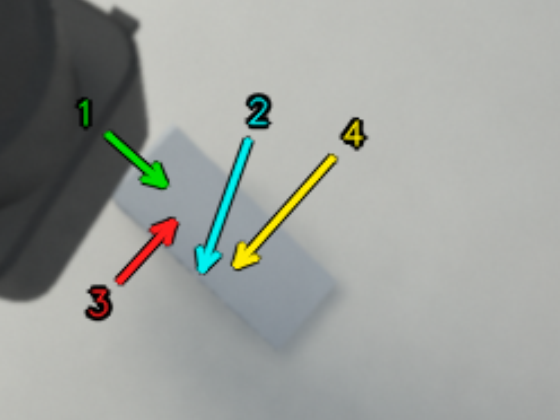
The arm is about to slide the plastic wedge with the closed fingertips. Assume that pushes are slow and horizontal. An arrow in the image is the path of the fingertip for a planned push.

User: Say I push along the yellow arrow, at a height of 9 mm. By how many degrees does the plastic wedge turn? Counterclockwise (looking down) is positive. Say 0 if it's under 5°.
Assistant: -40
